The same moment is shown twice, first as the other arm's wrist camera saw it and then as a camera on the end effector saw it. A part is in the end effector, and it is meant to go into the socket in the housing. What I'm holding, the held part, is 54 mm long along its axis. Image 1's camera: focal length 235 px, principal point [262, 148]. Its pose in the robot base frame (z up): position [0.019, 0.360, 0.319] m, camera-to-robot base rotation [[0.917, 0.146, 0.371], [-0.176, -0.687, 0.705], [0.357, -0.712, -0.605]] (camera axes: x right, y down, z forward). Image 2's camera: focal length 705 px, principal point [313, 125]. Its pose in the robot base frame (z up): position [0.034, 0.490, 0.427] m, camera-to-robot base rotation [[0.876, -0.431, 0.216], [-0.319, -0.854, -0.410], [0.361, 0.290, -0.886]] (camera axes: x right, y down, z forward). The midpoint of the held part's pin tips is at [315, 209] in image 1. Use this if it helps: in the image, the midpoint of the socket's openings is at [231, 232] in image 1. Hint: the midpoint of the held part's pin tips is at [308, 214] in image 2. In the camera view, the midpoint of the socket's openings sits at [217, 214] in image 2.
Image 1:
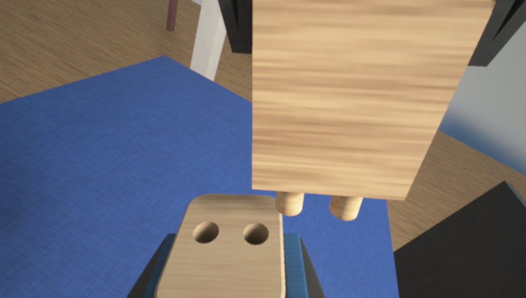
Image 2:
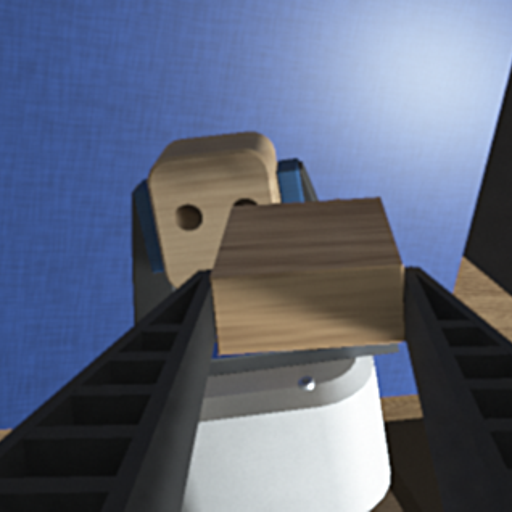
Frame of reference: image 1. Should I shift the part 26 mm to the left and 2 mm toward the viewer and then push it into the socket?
Not yet. Tilt the part's rear end 3 degrees toward the viewer, pivoting on its tip. Roll it 3 degrees anticlockwise, as seen from its rear end. Then make that move, and slide it straight in.
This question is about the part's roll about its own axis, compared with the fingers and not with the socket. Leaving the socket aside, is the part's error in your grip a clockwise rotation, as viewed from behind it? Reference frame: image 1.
No
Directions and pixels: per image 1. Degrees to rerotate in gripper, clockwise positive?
+3°
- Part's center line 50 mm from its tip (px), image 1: [353, 18]
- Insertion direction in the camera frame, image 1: [0.00, 0.82, 0.57]
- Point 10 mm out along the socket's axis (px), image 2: [211, 229]
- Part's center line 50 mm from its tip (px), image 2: [309, 302]
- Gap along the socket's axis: 10 mm
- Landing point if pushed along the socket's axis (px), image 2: [308, 199]
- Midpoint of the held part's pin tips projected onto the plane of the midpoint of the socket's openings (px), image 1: [311, 230]
